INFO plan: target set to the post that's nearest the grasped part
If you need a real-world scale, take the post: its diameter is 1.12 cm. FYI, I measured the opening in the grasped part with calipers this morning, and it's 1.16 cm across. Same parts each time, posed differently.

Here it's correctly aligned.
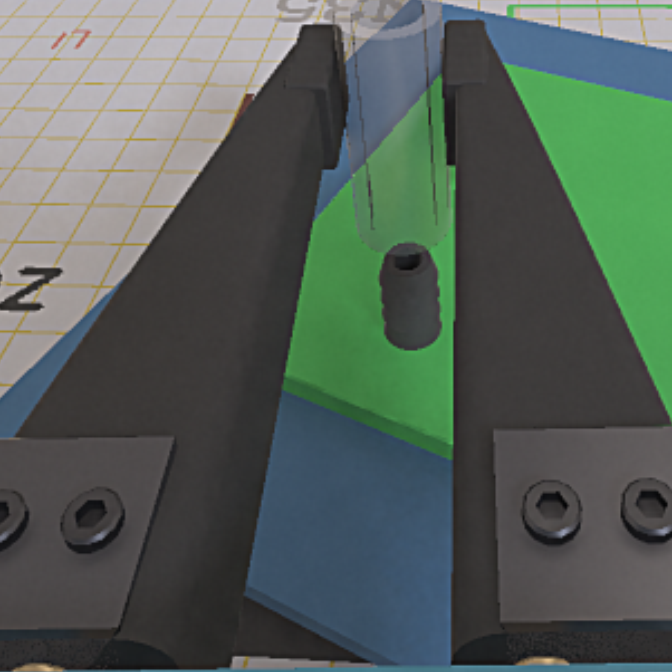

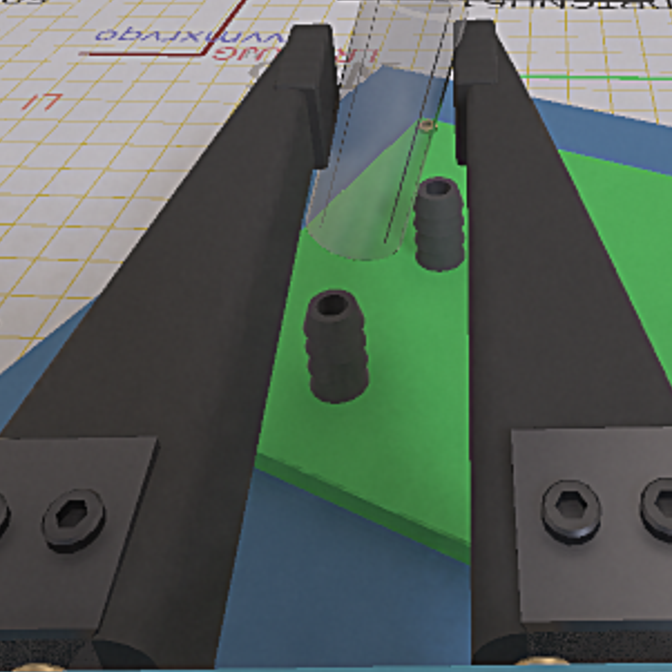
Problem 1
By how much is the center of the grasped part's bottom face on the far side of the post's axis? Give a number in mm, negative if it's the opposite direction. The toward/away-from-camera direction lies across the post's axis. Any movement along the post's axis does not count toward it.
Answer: -1.4
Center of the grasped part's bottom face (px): (354, 231)
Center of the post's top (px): (332, 305)

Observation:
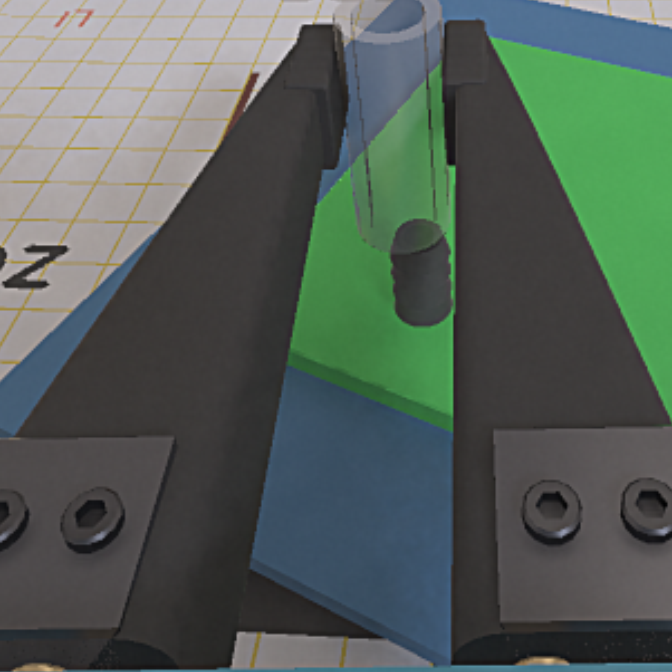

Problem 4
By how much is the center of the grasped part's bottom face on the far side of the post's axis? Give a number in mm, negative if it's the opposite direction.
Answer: 0.6
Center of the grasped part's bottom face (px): (404, 219)
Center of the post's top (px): (418, 235)

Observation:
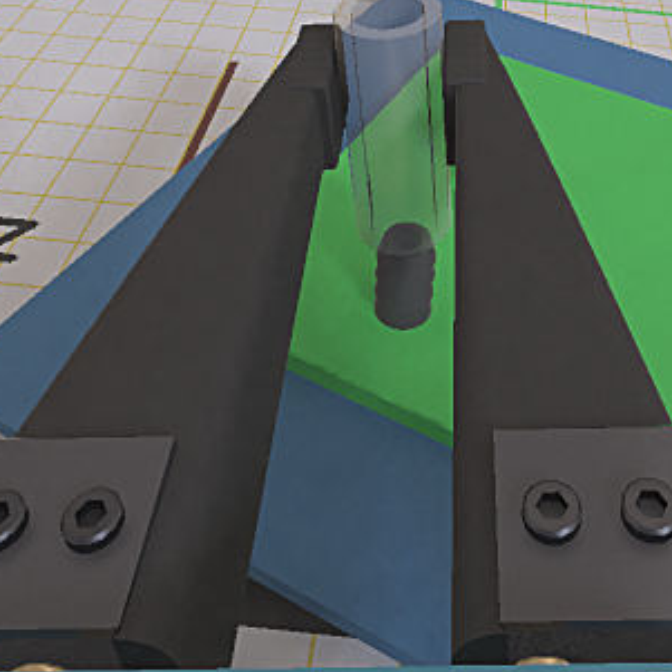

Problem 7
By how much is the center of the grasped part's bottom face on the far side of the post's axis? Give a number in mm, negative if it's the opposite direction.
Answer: -1.3
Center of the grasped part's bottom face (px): (404, 222)
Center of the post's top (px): (407, 238)

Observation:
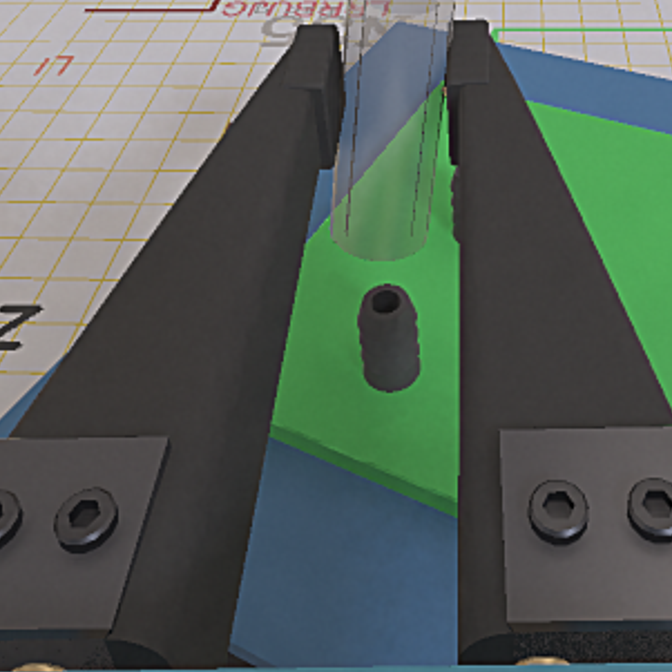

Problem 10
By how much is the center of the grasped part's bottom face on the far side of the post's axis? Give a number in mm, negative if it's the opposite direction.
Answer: 0.1
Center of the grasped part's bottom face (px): (378, 231)
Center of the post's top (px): (385, 301)

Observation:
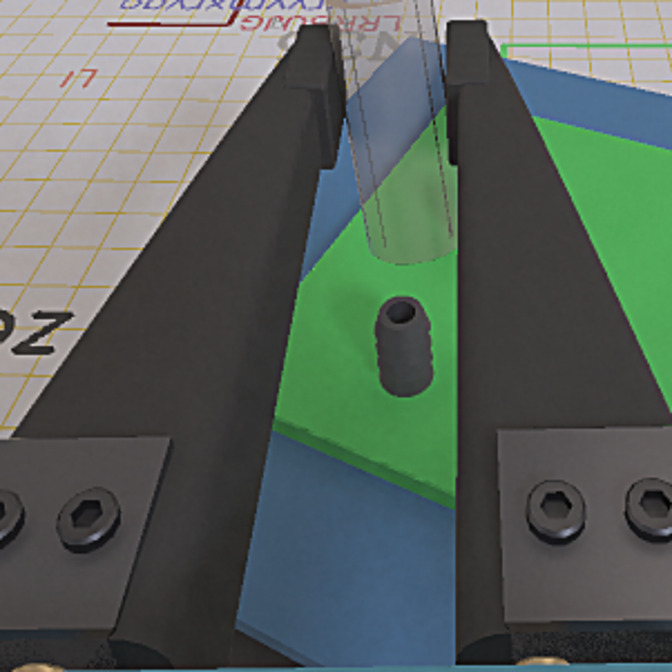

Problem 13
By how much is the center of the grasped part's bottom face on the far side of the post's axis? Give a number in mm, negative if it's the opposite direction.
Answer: -10.2
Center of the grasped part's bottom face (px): (418, 238)
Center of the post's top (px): (401, 312)

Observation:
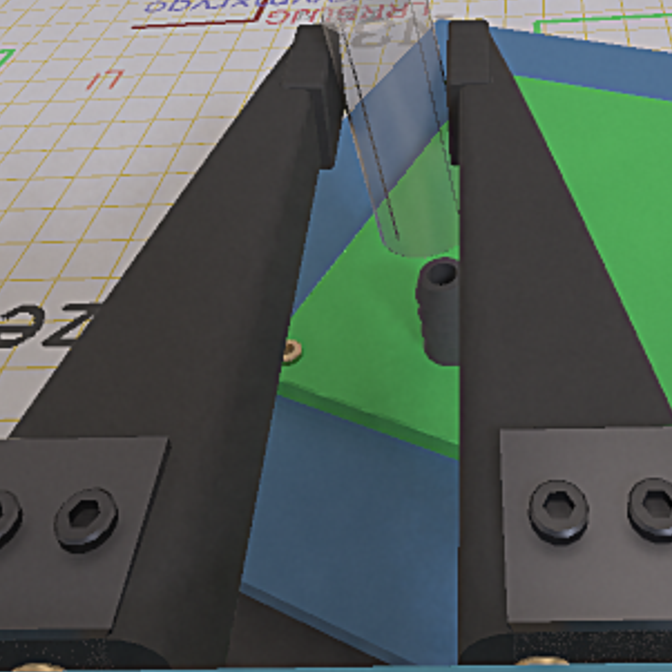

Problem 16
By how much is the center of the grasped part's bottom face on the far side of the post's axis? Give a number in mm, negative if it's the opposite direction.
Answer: -0.9
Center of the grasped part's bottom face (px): (427, 225)
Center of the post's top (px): (442, 273)
